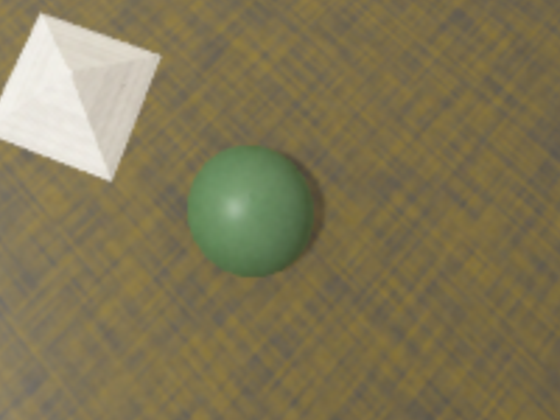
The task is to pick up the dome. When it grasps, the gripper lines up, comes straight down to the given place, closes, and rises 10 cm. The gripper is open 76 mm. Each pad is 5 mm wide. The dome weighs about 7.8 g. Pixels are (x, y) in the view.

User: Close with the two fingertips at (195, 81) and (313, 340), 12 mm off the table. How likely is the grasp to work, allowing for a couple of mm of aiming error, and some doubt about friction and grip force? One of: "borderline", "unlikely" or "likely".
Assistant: unlikely
